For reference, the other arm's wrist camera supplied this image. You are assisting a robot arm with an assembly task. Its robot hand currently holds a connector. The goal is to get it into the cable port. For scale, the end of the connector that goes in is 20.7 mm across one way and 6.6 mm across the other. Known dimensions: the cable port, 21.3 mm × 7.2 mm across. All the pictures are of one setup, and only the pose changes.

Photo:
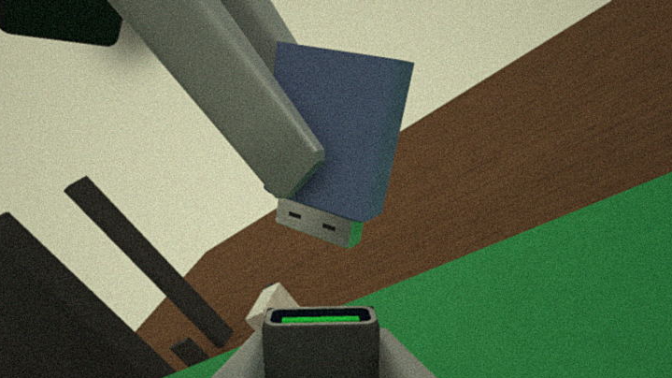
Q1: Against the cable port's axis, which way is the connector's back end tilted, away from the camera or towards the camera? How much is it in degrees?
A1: Towards, 9.6°
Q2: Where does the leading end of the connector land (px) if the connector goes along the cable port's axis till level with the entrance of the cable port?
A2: (318, 293)

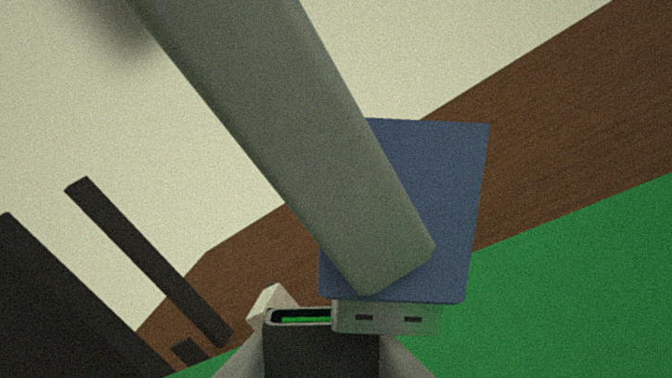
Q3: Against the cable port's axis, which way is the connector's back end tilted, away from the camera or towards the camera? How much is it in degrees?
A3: Away, 1.5°
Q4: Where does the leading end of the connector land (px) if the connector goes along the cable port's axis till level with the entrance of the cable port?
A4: (384, 332)

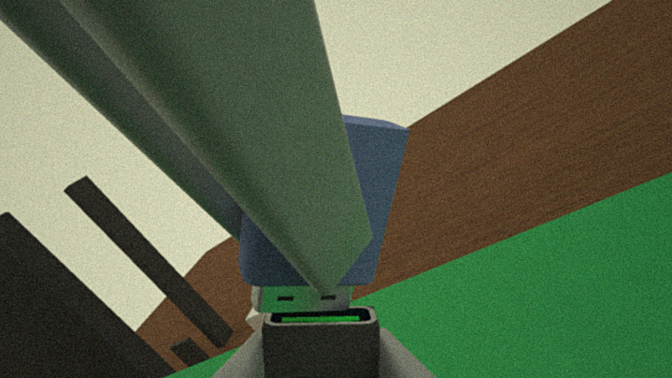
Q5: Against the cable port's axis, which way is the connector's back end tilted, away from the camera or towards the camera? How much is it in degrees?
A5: Towards, 9.2°
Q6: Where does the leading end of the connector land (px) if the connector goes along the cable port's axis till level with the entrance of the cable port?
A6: (301, 316)

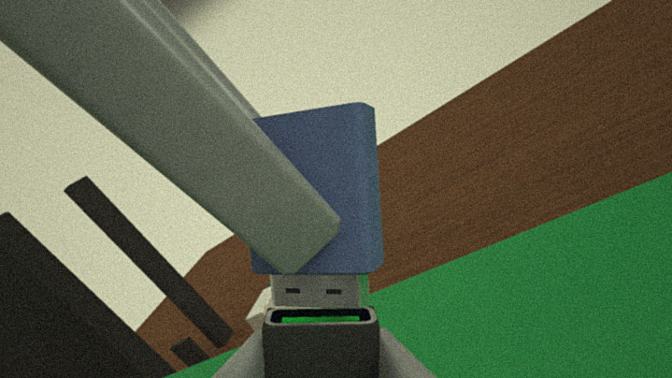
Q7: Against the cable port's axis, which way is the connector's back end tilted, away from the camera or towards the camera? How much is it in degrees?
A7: Away, 6.3°
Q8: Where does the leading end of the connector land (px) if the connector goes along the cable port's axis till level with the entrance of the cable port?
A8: (320, 315)

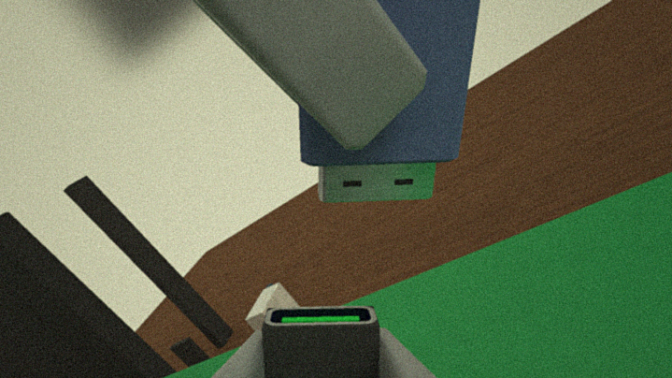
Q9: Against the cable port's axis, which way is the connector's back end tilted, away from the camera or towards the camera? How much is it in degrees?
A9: Towards, 13.0°
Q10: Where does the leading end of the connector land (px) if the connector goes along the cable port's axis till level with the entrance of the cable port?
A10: (372, 324)
